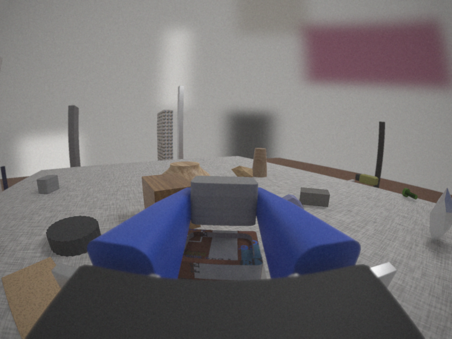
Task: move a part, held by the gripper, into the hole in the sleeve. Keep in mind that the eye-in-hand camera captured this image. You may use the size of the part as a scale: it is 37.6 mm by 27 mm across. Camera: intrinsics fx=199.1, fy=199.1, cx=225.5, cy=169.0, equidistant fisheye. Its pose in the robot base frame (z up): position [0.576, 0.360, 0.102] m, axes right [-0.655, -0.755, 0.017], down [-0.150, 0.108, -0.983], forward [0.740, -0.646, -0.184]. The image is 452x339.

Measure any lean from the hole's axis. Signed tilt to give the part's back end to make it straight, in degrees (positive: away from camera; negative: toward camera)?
-4°

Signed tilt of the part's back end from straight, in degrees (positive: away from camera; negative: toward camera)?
+4°

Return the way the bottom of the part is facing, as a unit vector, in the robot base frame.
[-0.05, 0.06, -1.00]

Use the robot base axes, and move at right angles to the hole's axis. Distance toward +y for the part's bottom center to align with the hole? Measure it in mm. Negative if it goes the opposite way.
9.3

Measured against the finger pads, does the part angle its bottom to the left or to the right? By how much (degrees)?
2° left

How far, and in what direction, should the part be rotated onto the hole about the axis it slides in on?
3 degrees clockwise

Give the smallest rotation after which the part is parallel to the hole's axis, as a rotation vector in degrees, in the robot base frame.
[-4, -3, 0]

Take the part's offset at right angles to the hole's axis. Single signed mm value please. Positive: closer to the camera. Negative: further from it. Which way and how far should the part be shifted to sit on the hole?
11.3

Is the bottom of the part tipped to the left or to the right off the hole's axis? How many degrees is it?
1° left
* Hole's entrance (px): [218, 244]
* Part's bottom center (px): [223, 217]
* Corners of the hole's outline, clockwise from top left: [190, 231], [251, 233], [255, 260], [179, 256]
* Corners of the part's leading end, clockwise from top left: [196, 209], [250, 211], [256, 226], [189, 224]
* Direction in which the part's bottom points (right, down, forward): [-0.03, 0.99, 0.11]
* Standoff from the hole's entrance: 12.9 mm
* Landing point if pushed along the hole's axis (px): [223, 235]
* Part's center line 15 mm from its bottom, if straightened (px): [223, 194]
